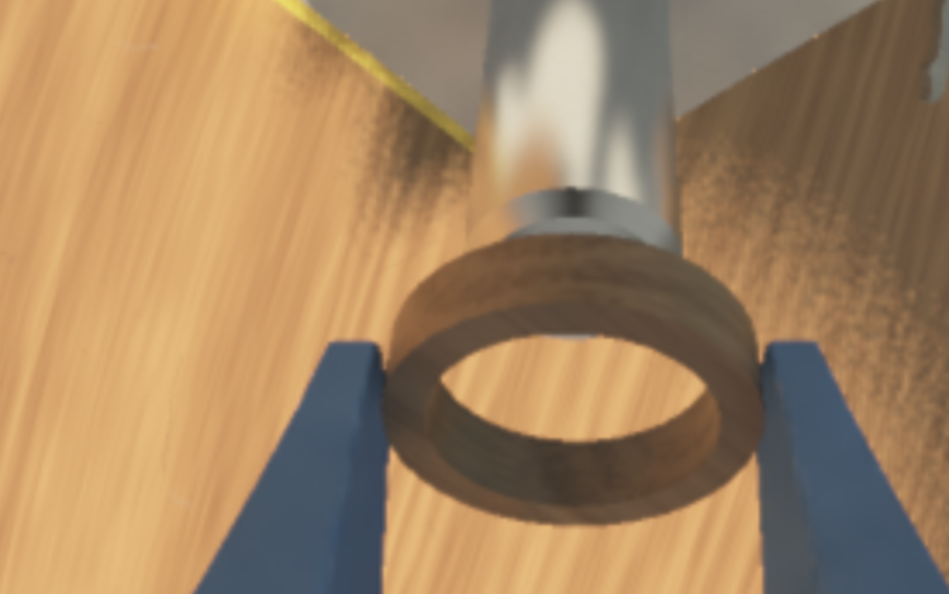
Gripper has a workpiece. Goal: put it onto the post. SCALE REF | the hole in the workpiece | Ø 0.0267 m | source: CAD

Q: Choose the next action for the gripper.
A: It's lined up and straight, so push it straight on.
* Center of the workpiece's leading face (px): (574, 359)
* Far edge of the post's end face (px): (571, 339)
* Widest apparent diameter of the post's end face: 183 px
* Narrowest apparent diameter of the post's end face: 121 px
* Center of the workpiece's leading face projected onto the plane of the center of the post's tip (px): (575, 283)
